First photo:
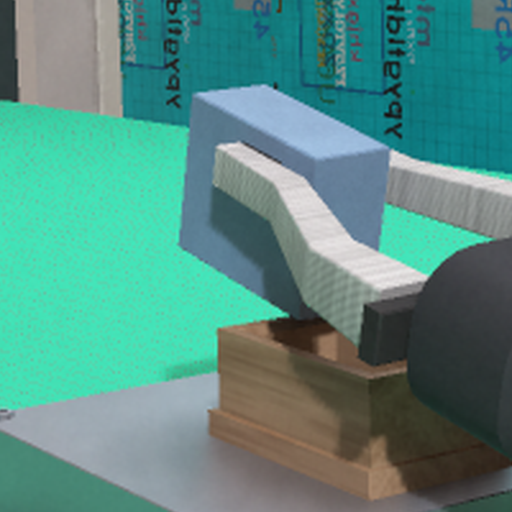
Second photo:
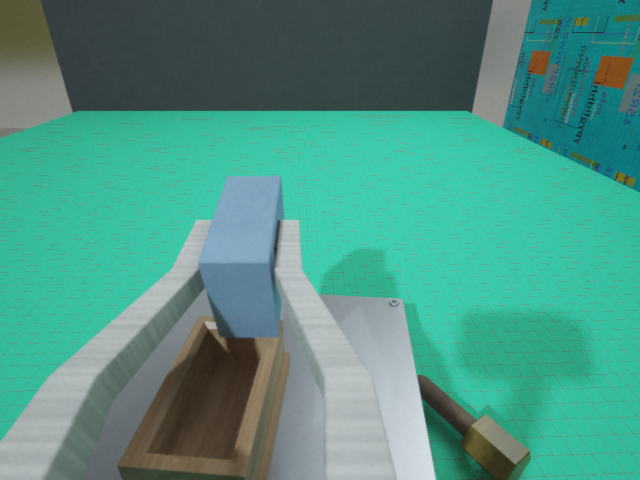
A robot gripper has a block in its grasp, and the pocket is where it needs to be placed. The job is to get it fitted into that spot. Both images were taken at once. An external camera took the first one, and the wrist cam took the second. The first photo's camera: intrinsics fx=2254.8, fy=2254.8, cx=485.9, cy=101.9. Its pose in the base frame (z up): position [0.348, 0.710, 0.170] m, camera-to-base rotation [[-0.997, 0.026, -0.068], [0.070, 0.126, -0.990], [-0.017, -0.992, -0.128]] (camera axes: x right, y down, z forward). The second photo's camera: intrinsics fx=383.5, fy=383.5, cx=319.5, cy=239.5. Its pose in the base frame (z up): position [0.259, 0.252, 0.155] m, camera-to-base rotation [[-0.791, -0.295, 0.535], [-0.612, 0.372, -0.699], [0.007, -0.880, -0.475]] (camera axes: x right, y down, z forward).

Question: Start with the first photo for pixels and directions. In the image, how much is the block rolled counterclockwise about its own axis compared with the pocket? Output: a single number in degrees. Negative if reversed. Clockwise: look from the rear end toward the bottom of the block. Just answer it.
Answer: 4

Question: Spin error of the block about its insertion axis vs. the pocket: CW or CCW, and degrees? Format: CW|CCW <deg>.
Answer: CCW 4

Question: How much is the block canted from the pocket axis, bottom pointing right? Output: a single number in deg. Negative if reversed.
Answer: -7

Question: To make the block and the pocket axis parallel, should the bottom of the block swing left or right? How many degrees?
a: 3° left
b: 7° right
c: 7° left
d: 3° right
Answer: b

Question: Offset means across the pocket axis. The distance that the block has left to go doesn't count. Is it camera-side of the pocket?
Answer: No.

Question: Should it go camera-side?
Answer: Yes.

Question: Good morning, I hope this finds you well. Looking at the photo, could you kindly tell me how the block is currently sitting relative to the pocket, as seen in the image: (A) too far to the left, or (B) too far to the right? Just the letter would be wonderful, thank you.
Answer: A

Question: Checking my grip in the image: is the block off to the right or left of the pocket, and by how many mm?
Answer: Left, 19 mm

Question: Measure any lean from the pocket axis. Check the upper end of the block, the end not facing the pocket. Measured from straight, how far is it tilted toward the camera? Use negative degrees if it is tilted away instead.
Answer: 11°

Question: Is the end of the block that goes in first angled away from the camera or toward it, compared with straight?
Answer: away
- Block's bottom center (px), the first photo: (273, 276)
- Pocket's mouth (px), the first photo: (354, 340)
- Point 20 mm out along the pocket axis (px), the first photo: (352, 255)
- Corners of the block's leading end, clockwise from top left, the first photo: (180, 248), (250, 235), (369, 306), (298, 321)
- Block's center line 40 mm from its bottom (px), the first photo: (289, 123)
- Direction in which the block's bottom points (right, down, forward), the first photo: [-0.13, 0.95, 0.29]
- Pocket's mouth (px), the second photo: (216, 378)
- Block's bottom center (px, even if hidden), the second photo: (257, 288)
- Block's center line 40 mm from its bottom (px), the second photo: (245, 215)
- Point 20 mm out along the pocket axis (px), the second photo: (209, 334)
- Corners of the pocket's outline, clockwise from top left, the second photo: (207, 324), (267, 328), (230, 455), (145, 448)
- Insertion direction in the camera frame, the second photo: [-0.01, 0.88, 0.47]
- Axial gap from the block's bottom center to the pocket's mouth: 0.8 cm
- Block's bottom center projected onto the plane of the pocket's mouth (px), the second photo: (258, 302)
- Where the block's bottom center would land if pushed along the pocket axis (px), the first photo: (274, 306)

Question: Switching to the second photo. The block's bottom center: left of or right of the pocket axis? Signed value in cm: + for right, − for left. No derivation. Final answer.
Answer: 1.9

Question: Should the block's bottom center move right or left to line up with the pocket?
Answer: Left
